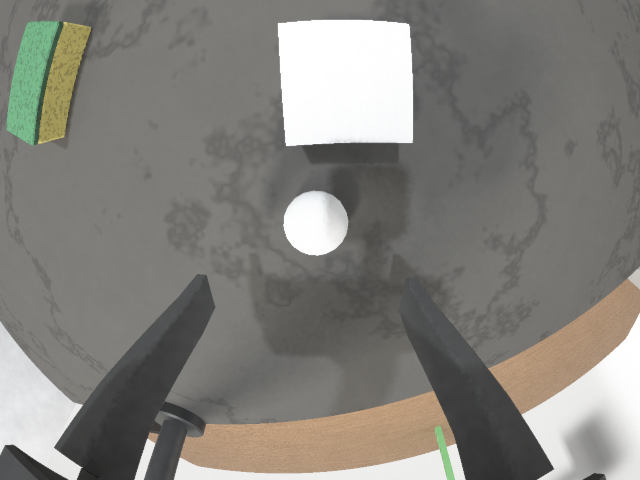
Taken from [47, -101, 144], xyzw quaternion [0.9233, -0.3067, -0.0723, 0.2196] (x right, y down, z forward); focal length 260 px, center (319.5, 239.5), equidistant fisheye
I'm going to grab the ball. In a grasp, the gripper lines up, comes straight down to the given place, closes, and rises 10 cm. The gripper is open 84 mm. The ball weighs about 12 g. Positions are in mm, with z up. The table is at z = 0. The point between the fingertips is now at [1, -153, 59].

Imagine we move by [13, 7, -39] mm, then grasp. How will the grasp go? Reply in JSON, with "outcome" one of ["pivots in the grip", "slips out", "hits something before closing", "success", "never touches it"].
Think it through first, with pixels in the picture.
Open fingertips: [241, 227] and [397, 229]
Their height above the table: 20 mm
Way in: clear.
The fingers overlap it by 14 mm from their tips.
Width at the pads: 32 mm
Once gripped, the pads press on it about 10° from head-on.
Weight: about 12 g
Center of mass: [315, 223], 2 mm horizontally from the middle of where it's gripped
The pads can hold that.
Answer: {"outcome": "success"}

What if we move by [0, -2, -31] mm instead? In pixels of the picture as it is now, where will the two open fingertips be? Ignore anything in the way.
[232, 259] and [388, 261]

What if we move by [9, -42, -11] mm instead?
[289, 324] and [441, 319]

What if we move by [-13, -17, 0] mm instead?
[220, 326] and [392, 329]

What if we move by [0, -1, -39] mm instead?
[235, 251] and [384, 253]

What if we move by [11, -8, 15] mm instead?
[230, 316] and [441, 315]

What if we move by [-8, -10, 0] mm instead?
[216, 312] and [396, 316]
